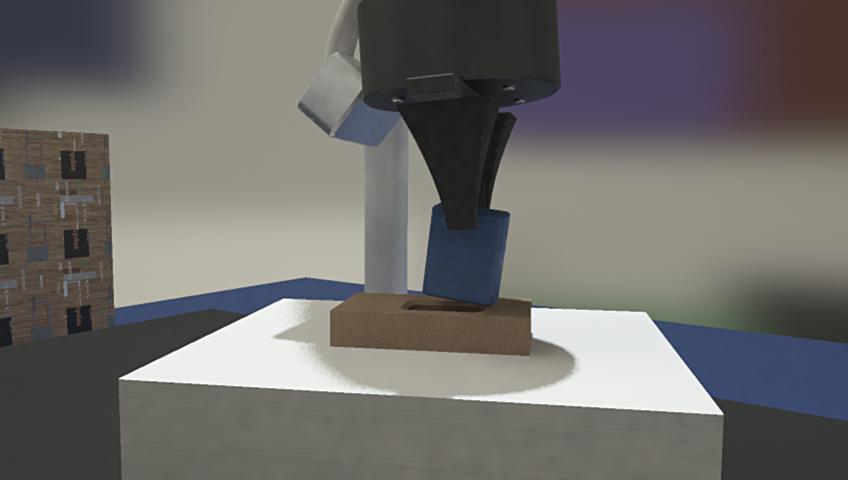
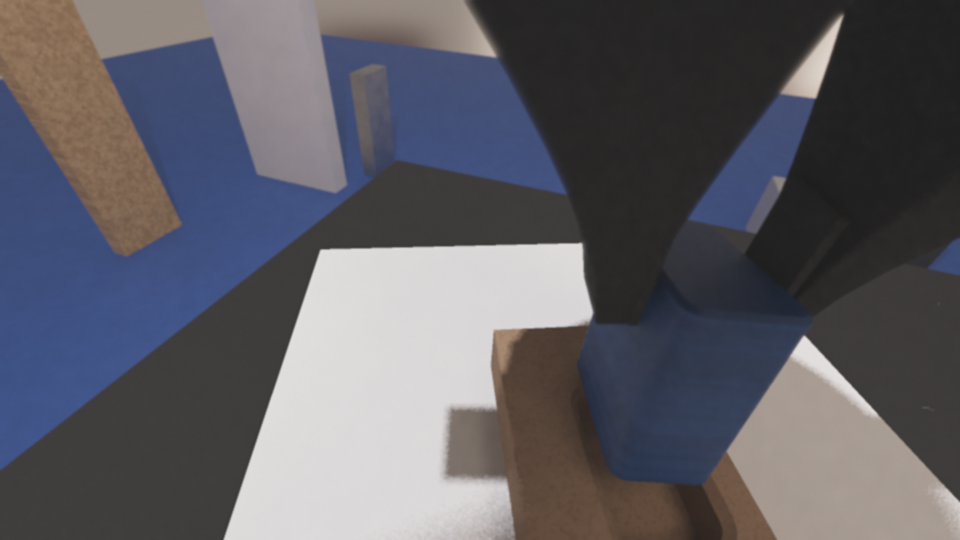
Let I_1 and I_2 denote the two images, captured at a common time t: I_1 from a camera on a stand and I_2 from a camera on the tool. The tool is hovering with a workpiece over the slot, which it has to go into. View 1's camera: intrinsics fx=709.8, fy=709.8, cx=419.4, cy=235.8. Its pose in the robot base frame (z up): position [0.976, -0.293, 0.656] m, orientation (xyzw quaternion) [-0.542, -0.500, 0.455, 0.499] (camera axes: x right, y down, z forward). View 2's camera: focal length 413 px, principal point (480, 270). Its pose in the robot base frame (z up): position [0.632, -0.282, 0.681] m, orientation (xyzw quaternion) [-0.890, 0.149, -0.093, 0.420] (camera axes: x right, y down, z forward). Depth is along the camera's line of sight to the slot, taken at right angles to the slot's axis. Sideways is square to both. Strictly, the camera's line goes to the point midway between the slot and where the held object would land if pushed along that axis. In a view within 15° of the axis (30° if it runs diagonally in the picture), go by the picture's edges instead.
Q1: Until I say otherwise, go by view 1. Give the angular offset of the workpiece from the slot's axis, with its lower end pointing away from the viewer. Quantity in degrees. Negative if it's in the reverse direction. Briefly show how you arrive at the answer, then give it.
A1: If it were straight, the workpiece would be seen about 80° from end-on
It's seen about 75° from end-on
Its upper end leans 80 - 75 = 5° toward the viewer, so its lower end points away from the viewer
Answer: 5
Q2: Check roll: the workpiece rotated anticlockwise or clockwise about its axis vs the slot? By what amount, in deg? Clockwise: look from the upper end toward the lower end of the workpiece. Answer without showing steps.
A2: 6° clockwise
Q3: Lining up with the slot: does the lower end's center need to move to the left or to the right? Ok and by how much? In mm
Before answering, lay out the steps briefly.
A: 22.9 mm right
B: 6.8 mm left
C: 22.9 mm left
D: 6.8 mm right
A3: Lower end at (460, 295), slot at (444, 305)
Gap along the axis ≈ 4.4 mm
Pushed straight in, it lands at (460, 306)
Its miss has a component of 15.9 px to the right
Scale that way ≈ 2.35 px/mm
Offset = 15.9 / 2.35 = 6.8 mm
Answer: B
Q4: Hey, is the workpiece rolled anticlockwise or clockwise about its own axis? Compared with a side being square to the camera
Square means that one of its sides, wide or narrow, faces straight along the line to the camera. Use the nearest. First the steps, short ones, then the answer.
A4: Across its lower end, its midline runs from (427, 289) to (494, 302)
Square to the camera, that would run from (426, 291) to (494, 300)
So it's rolled about 10° clockwise
Answer: Clockwise
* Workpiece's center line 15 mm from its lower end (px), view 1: (465, 261)
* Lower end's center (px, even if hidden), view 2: (632, 414)
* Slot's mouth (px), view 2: (643, 456)
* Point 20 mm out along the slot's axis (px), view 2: (677, 398)
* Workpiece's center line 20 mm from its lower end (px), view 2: (665, 341)
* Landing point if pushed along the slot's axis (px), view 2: (627, 425)
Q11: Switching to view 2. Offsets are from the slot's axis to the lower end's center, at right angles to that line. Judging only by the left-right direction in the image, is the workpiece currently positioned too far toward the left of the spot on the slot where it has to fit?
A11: Yes
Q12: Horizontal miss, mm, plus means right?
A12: -5.3 mm
